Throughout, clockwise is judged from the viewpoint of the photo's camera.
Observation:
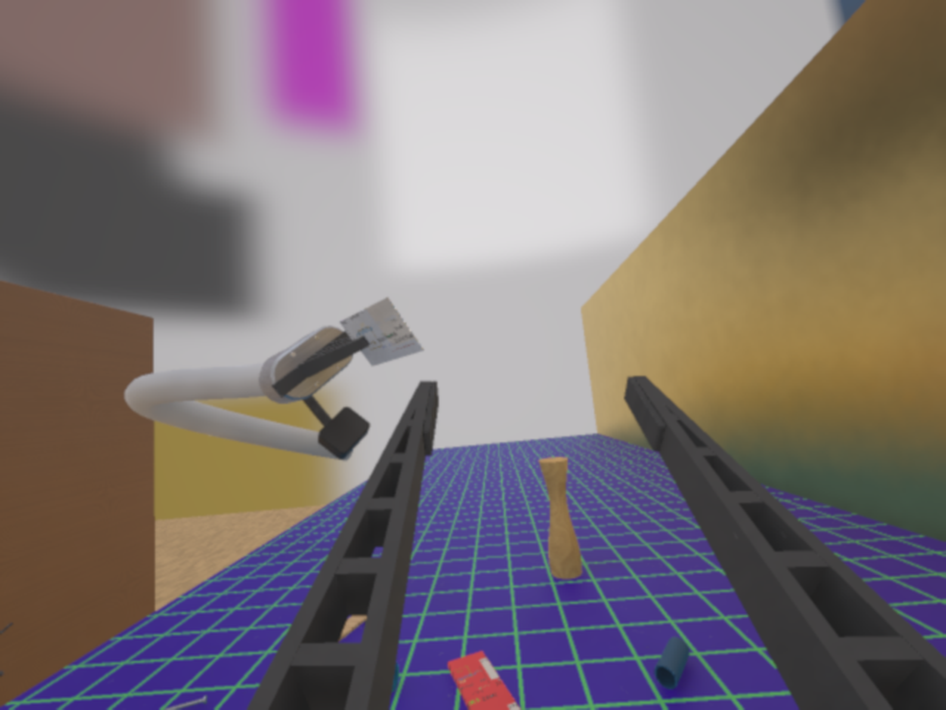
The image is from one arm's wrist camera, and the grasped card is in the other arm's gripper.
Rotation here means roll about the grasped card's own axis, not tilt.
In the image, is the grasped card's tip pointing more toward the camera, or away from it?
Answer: toward
